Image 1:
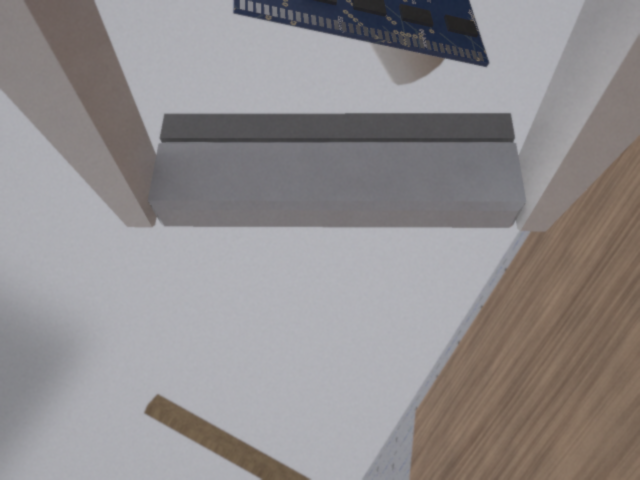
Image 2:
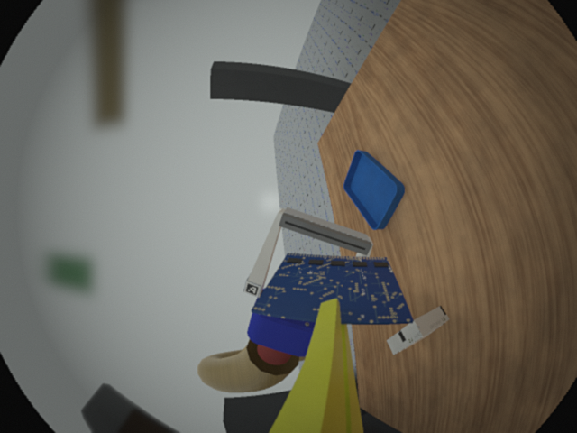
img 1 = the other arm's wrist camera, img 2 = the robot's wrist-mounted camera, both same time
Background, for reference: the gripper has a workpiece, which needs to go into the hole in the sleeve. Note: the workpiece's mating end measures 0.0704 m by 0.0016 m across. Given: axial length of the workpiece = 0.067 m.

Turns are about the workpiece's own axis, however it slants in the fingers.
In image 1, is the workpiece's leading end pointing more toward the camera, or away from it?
Toward
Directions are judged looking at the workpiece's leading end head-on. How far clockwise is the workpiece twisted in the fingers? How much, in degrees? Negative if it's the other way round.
-25.0
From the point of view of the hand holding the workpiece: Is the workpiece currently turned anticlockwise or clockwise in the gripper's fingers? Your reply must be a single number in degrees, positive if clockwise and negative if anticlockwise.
+25.0
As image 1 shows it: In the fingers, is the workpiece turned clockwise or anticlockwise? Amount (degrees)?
25.0 degrees anticlockwise
